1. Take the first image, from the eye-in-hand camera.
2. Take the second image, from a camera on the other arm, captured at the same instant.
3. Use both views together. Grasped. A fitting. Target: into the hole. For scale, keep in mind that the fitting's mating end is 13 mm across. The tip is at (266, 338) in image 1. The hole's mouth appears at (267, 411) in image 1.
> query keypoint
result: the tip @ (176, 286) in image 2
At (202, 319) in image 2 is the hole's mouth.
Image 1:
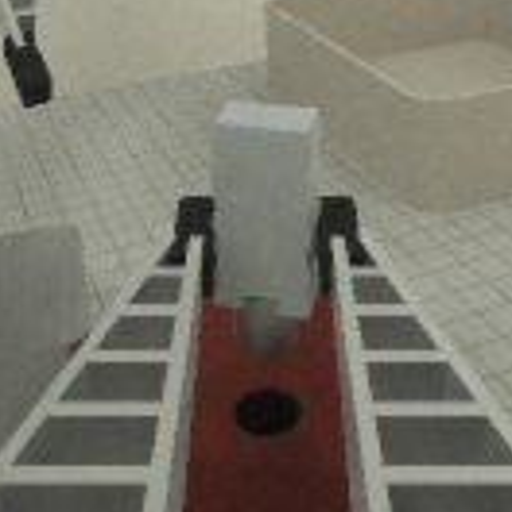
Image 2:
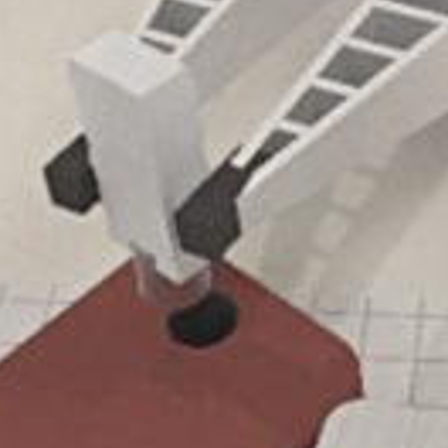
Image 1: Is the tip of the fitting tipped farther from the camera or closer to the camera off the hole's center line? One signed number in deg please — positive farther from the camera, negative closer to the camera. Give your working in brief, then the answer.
If it were straight, the fitting would be seen about 56° from end-on
It's seen about 51° from end-on
Its top leans 56 - 51 = 5° closer to the camera, so its tip points farther from the camera
Answer: 5
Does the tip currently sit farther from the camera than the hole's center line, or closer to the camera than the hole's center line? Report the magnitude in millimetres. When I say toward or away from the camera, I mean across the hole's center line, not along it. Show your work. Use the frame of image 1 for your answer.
Image 1: tip at (266, 338), hole at (267, 411)
Image 2: tip at (176, 286), hole at (202, 319)
Let g be the gap along the axis, d the offset away from image 1's camera, and s the offset to the right in image 1
s ≈ 0.8 mm
In image 1 it looks 13.5 mm out along the axis: 0.79 g + 0.62 d = 13.5
In image 2 it looks 7.0 mm out along the axis: 0.65 g - 0.56 d + 0.51 s = 7.0
Solving: g = 13.8 mm, d = 4.2 mm
Answer: Farther, 4.2 mm
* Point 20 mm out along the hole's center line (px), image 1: (262, 324)
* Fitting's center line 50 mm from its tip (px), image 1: (266, 121)
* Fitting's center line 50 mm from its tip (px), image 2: (128, 67)
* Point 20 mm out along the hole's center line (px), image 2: (186, 250)
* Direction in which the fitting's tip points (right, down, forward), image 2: [0.05, 0.76, 0.65]
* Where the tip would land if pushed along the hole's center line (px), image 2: (188, 333)
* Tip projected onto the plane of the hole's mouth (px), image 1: (270, 397)
